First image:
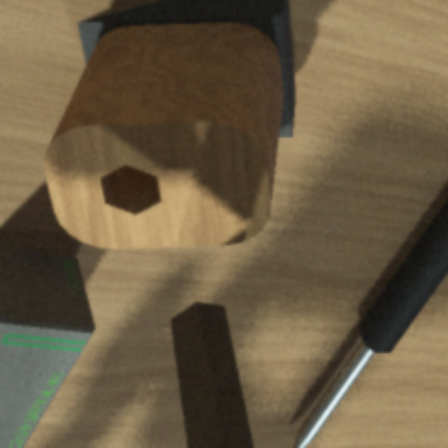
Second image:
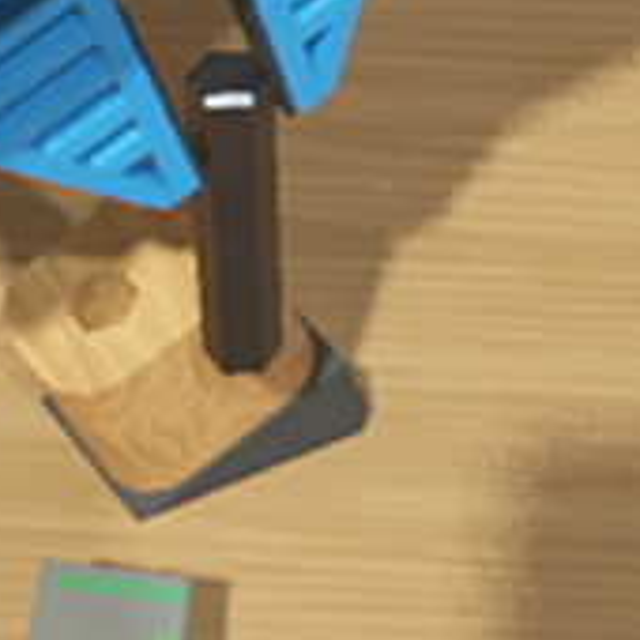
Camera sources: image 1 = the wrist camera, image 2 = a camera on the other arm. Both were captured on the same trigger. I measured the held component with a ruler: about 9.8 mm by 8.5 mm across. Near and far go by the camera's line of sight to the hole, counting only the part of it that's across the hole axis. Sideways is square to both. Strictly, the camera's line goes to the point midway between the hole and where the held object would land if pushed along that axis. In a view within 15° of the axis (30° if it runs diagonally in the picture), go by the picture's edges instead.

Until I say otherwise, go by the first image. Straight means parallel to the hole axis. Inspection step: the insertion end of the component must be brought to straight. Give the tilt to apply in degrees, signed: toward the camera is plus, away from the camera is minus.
5°

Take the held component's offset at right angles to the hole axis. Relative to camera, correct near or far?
Near

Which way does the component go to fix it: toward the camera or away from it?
Toward the camera, 19.4 mm.

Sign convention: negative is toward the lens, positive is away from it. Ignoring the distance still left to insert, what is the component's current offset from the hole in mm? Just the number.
19.4

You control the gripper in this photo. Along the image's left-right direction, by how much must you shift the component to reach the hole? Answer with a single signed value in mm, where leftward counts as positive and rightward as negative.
+14.8 mm

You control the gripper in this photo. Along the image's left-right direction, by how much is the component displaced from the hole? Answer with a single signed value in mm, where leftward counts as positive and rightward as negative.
-14.8 mm

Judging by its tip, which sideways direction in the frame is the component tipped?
Left

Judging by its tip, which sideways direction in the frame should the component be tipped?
Right

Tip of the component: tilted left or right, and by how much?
Left by 16°
